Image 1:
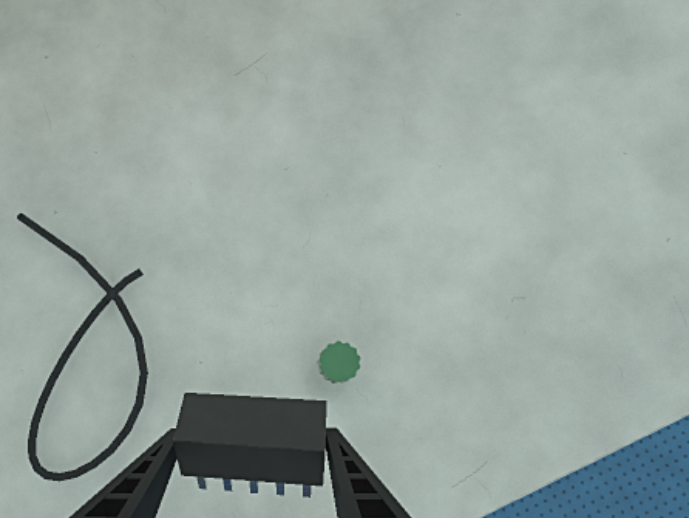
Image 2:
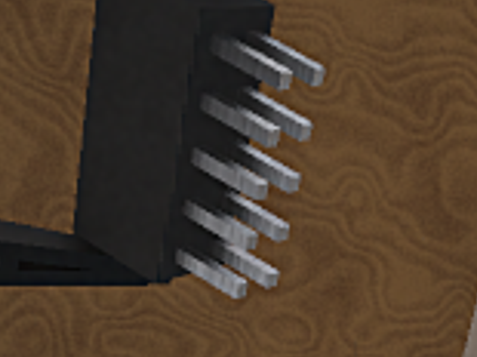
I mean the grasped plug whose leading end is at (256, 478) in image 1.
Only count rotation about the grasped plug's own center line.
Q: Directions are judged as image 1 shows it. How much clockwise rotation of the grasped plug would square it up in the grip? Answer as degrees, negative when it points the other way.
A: -5
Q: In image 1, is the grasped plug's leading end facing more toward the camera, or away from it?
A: away
